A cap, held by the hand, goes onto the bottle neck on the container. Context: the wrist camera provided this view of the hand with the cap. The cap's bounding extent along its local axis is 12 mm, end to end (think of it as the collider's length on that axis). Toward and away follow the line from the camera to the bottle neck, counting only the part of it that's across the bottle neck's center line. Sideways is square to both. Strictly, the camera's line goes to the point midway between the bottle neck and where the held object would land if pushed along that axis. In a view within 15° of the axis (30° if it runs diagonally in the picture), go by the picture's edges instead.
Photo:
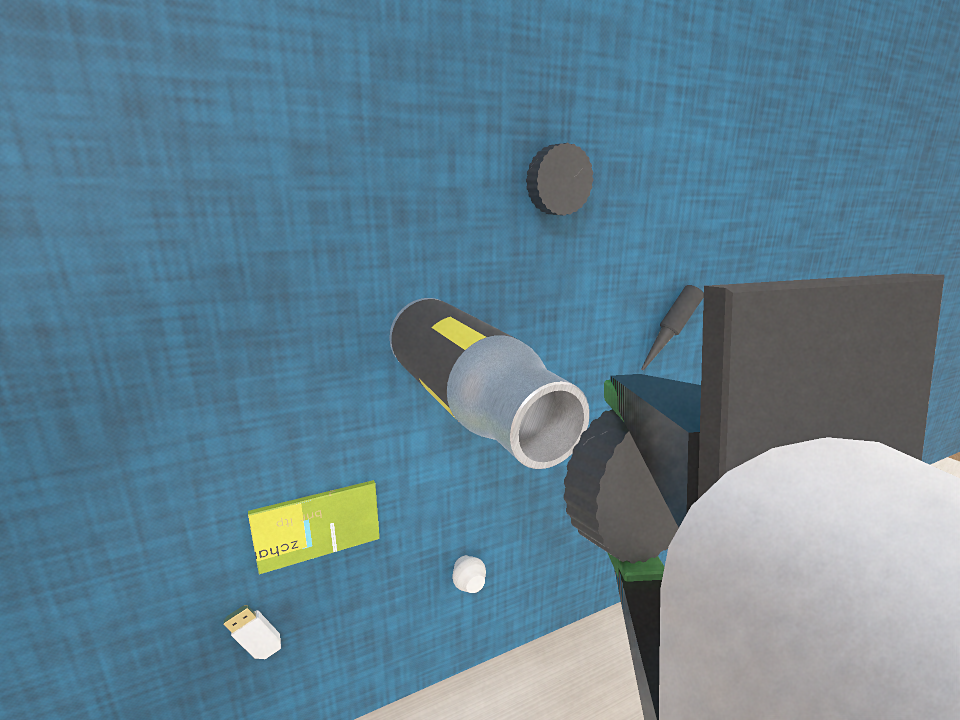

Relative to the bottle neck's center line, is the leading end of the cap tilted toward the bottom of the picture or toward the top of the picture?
down
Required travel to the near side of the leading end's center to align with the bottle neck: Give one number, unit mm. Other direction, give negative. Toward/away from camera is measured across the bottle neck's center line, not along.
-8.2
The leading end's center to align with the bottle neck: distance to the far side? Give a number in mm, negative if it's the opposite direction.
8.2
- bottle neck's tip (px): [552, 427]
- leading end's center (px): [619, 473]
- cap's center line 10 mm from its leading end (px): [648, 486]
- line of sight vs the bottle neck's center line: 43.1°
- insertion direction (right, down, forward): [-0.44, -0.29, 0.85]
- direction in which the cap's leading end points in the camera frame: [-0.50, -0.14, 0.86]
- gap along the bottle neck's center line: 40.2 mm
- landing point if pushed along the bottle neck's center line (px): [538, 415]
